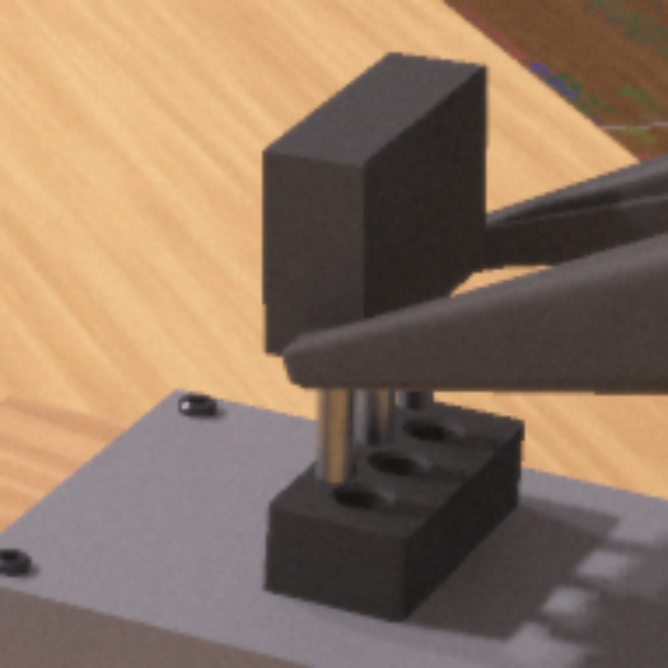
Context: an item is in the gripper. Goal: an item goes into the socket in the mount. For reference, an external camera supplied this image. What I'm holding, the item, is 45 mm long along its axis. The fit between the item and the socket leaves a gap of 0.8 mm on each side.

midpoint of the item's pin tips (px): (376, 438)
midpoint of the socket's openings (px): (399, 462)
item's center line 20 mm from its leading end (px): (376, 292)
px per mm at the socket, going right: 8.2
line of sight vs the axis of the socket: 66 degrees
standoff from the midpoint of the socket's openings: 4 mm
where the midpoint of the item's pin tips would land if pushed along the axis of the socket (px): (374, 464)
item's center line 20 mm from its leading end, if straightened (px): (387, 291)
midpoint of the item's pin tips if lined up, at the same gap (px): (401, 436)
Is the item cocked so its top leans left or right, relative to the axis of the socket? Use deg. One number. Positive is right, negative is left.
-4
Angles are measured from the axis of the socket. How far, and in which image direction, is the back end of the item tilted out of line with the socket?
4° to the left
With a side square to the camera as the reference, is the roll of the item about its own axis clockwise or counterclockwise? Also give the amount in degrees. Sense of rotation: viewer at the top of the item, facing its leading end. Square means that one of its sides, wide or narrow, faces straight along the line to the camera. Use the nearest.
24 degrees clockwise
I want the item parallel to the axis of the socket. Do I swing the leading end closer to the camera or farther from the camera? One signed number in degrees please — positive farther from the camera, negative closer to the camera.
-1
